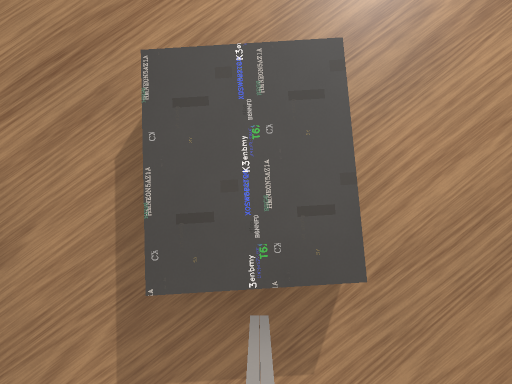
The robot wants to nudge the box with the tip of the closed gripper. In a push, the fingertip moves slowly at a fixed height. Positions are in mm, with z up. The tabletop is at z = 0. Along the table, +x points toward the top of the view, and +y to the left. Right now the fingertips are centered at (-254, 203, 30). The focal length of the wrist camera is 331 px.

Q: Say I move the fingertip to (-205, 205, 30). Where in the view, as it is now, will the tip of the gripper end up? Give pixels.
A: (254, 222)

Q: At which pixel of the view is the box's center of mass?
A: (249, 168)

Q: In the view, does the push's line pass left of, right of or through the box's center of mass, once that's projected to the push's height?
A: Through it

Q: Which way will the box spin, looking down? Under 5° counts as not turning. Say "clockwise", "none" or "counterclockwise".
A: none
